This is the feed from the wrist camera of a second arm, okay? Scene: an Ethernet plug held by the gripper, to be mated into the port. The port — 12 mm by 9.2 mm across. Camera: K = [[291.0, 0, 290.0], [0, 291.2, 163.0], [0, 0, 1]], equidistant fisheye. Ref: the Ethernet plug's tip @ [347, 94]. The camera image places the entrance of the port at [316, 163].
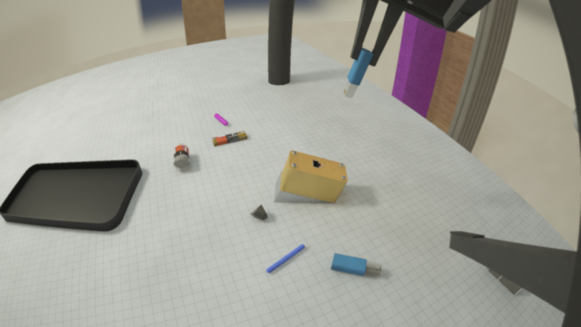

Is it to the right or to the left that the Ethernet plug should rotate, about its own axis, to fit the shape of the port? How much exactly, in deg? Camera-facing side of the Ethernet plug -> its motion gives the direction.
Hard to tell from this view: probably between 30 degrees left and 9 degrees right. A closer look or another angle would help.
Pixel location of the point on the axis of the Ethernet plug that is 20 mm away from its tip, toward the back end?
[355, 77]
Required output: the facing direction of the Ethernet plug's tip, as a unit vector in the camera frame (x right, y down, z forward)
[-0.29, 0.74, 0.60]
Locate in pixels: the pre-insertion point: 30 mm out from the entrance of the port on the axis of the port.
[325, 143]
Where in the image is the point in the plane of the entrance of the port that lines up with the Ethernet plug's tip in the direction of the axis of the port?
[316, 163]
